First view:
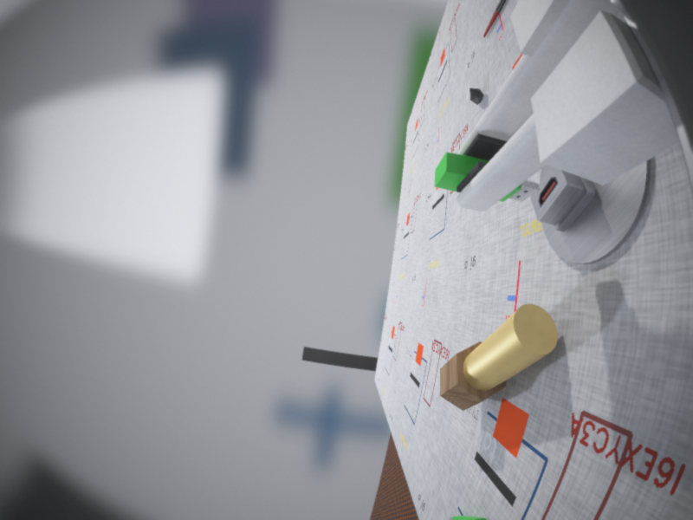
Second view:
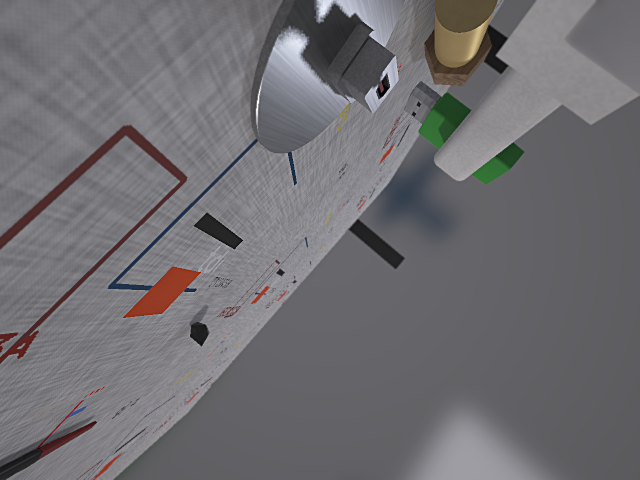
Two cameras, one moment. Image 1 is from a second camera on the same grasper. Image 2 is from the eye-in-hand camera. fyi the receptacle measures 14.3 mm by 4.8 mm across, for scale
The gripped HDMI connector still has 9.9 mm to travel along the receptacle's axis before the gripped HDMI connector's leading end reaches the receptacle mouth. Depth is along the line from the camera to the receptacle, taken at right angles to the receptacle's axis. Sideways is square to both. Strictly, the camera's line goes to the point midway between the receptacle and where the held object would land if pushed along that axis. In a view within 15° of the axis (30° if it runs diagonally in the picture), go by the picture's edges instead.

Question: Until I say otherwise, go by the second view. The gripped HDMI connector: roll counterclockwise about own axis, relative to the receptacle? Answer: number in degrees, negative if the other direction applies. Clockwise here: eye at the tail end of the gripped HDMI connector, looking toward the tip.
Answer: -23
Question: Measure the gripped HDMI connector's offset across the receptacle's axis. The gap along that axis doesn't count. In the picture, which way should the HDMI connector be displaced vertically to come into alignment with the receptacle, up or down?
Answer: Down
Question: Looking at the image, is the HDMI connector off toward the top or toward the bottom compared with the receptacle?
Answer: It's off toward the top of the image.
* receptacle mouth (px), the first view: (547, 190)
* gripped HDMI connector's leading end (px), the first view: (530, 191)
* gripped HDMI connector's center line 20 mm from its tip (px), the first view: (488, 180)
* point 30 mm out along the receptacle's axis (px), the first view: (487, 174)
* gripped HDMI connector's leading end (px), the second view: (410, 97)
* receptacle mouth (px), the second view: (383, 88)
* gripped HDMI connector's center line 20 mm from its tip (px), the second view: (456, 132)
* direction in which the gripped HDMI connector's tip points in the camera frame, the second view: [-0.76, -0.65, 0.10]
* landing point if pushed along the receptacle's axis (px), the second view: (388, 80)
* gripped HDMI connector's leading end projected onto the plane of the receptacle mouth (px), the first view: (548, 196)
